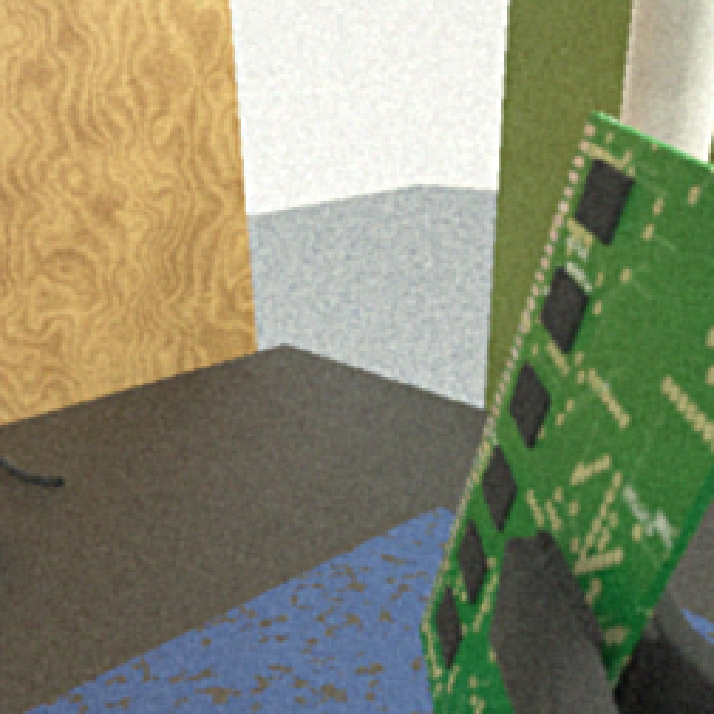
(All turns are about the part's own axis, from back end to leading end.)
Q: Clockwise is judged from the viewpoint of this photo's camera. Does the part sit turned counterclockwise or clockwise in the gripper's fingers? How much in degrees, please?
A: Clockwise, 9 deg
